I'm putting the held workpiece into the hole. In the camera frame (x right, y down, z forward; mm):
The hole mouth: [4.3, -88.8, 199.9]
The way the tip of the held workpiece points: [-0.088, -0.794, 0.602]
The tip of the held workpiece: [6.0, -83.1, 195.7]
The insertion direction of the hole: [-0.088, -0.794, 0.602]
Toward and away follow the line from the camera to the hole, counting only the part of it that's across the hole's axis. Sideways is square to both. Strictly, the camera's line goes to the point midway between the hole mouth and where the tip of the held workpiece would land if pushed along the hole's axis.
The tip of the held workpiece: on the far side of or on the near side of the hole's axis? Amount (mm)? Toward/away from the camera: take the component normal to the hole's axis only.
Far side, 0.3 mm
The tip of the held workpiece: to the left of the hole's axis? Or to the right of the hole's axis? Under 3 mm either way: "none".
none
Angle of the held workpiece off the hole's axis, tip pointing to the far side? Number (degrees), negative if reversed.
0.0
